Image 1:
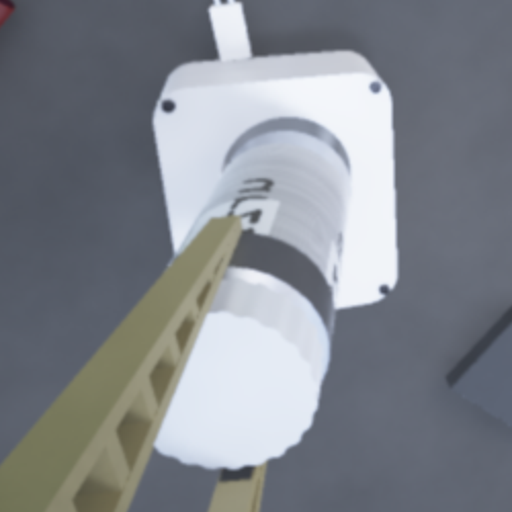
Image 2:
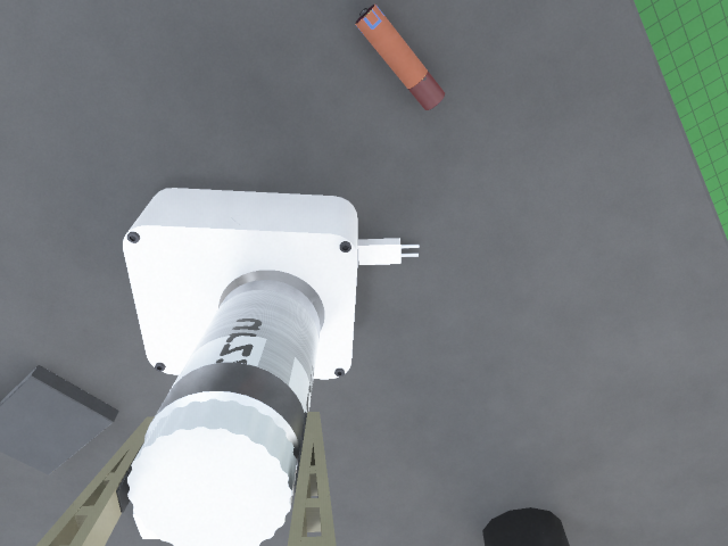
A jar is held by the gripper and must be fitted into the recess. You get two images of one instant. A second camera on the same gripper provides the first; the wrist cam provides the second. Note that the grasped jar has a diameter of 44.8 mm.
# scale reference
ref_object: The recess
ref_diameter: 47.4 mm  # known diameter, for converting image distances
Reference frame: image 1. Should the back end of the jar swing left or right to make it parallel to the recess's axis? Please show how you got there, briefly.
Leading end at x=289, y=187
50 mm back along its center line: x=261, y=266
If it were straight, that would be at x=301, y=260
The difference has a component of 39.9 px left
At about 3.62 px/mm, that's 39.9 / 3.62 = 11.0 mm
Its back end leans asin(11.0 / 50) = 13° that way, so its leading end points right
=> Right

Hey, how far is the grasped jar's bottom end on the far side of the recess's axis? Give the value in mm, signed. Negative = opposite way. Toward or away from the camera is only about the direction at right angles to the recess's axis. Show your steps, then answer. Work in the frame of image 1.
Image 1: leading end at x=289, y=187, recess at x=287, y=177
Image 2: leading end at x=269, y=325, recess at x=272, y=313
Let g be the gap along the axis, d the offset away from image 1's camera, and s the offset to the right in image 1
s ≈ 0.0 mm
In image 1 it looks 3.6 mm out along the axis: 0.41 g + 0.91 d = 3.6
In image 2 it looks 5.3 mm out along the axis: 0.63 g + 0.2 d + 0.75 s = 5.3
Solving: g = 8.4 mm, d = 0.2 mm
=> 0.2

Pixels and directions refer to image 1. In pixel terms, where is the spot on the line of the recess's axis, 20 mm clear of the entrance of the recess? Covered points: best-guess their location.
x=291, y=201

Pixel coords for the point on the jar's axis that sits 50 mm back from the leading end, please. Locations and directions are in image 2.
x=246, y=390

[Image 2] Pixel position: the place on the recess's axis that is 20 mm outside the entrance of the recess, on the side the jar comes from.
x=265, y=343

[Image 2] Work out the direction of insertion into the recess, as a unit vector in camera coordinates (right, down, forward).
[-0.03, -0.55, 0.84]

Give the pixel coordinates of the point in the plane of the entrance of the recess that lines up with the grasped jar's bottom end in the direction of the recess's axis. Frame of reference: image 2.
x=271, y=313

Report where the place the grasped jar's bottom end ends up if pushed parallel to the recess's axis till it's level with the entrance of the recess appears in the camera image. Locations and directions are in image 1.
x=287, y=177
